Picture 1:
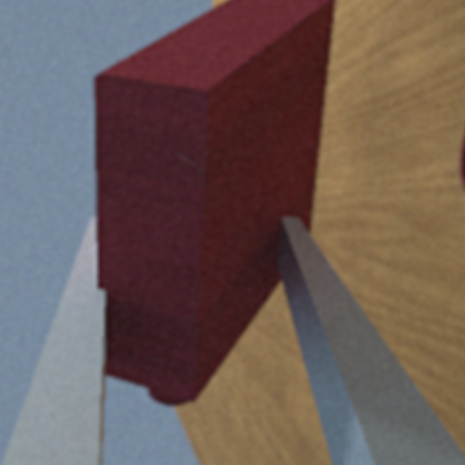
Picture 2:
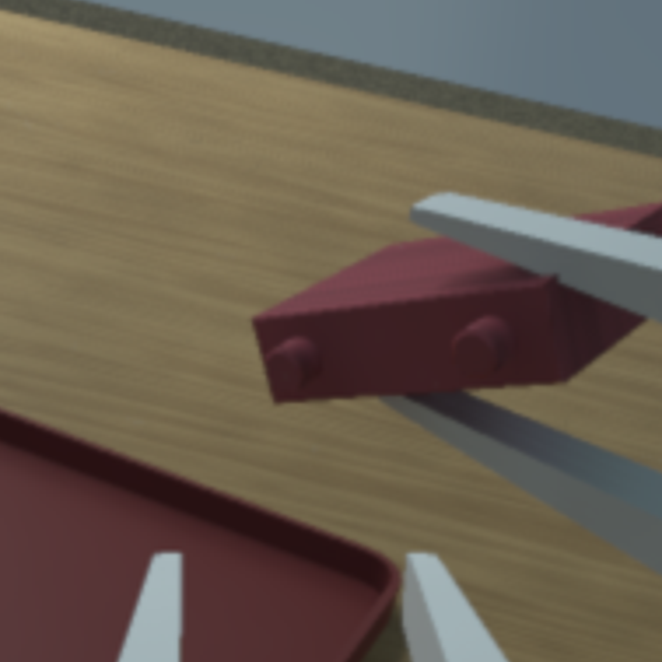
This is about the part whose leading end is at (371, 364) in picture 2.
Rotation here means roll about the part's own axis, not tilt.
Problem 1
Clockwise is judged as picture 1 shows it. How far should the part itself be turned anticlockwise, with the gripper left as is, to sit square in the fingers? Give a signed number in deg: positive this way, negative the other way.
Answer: 27
